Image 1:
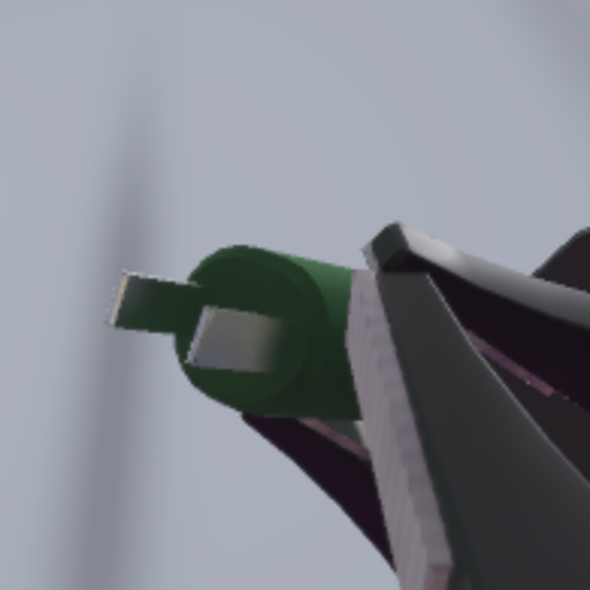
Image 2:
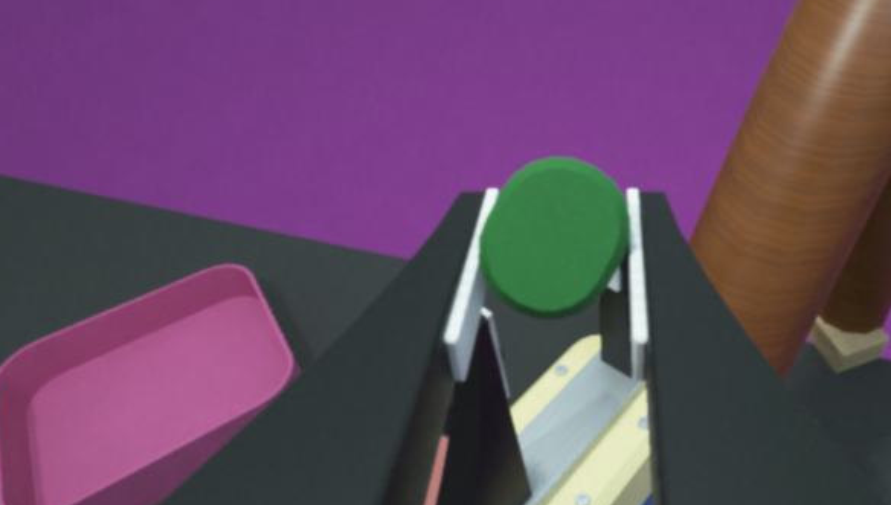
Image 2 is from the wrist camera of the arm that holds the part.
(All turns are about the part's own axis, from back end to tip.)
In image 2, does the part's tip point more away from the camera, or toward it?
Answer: away

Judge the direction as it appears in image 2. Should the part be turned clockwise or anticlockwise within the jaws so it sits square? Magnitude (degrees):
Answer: 29° anticlockwise

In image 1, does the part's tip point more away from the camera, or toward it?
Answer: toward
